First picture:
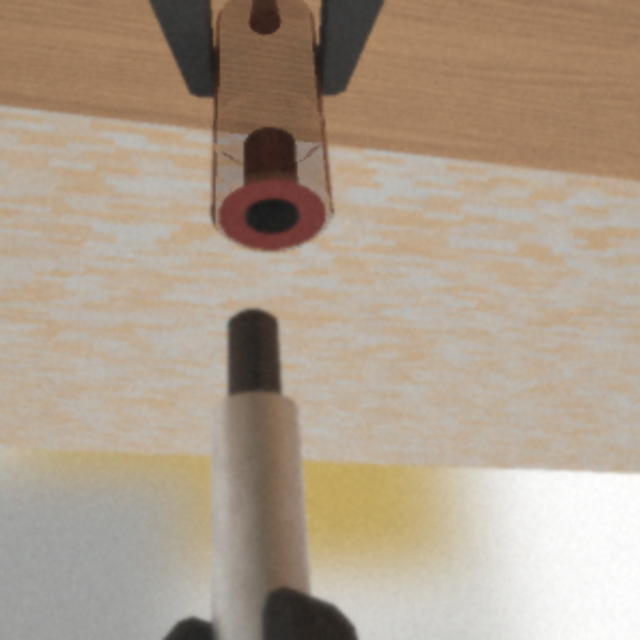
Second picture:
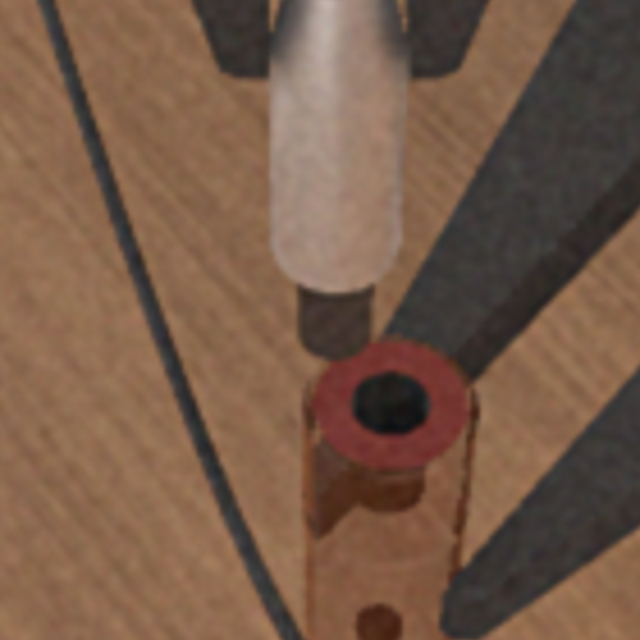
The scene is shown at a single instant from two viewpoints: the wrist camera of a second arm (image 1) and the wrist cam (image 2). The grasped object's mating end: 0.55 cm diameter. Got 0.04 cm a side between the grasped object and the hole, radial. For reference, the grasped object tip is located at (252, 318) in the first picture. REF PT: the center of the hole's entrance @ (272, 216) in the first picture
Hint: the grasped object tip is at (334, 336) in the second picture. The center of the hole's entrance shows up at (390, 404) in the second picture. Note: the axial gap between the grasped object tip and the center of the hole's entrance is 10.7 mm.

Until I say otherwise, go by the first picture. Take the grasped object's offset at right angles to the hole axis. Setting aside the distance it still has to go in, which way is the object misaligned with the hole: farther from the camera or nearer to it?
Farther
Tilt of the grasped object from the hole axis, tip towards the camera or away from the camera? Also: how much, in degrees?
1° towards
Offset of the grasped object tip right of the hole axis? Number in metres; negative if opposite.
-0.002
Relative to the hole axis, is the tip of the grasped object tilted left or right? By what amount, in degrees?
1° left
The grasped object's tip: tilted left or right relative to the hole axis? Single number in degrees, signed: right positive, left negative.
-1
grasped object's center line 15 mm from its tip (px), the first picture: (256, 451)
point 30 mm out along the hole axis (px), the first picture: (281, 474)
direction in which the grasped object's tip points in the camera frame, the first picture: [-0.04, -0.74, 0.67]
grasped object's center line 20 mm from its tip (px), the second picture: (336, 155)
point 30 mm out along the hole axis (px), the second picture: (404, 140)
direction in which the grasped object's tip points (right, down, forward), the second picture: [0.00, 0.65, 0.76]
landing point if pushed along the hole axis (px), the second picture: (333, 420)
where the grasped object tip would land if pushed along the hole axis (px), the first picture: (251, 239)
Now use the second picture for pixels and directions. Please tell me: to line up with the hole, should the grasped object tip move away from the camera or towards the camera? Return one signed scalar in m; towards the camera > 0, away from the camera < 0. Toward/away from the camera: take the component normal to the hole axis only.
-0.002
